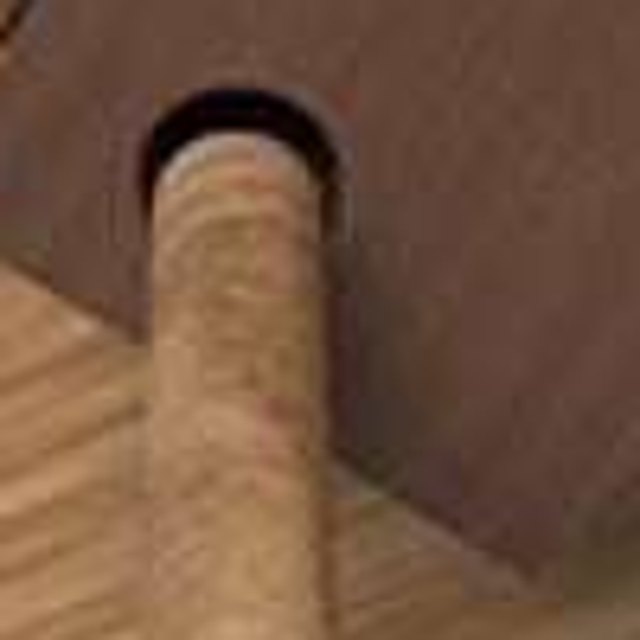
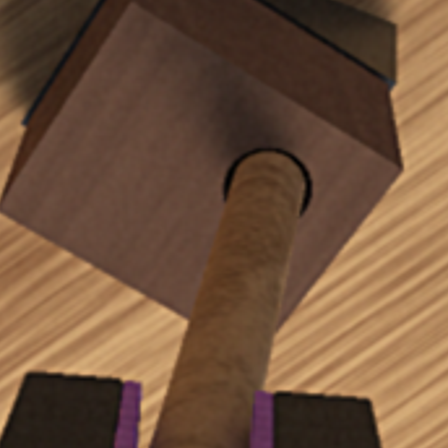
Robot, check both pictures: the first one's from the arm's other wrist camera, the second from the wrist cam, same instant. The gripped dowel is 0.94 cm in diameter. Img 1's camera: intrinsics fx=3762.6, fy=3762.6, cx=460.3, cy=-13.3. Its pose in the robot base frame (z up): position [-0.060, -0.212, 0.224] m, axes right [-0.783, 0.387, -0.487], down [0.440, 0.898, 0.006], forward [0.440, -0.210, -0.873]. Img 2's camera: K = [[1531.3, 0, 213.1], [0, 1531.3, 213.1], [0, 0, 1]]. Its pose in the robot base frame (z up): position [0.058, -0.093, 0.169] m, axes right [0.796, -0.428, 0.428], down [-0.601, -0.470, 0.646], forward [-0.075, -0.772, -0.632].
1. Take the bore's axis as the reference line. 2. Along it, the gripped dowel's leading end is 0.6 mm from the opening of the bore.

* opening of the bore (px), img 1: (239, 182)
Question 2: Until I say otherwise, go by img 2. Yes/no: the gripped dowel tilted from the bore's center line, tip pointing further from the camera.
yes
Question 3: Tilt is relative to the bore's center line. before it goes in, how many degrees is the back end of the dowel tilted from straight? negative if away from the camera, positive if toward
+3°
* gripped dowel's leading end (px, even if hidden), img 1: (236, 203)
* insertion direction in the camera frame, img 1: [0.04, -0.35, 0.94]
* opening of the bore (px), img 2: (267, 189)
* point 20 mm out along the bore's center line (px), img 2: (267, 260)
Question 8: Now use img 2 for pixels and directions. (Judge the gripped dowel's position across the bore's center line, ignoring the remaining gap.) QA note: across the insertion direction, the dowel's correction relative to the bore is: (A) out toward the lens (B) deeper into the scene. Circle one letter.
B
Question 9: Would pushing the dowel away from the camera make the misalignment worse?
No
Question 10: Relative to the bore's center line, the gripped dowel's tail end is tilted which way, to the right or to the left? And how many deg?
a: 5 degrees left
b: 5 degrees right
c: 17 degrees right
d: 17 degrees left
a
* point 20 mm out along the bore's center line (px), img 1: (204, 332)
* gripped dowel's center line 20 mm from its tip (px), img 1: (237, 374)
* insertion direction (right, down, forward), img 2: [0.04, -0.45, 0.89]
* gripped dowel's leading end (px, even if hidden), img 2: (269, 183)
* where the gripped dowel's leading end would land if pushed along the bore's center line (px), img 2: (269, 181)
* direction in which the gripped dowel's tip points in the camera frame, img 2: [0.13, -0.39, 0.91]
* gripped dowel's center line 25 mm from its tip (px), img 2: (248, 263)
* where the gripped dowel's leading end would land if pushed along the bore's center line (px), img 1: (237, 198)
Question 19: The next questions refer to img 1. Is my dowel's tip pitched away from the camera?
No.
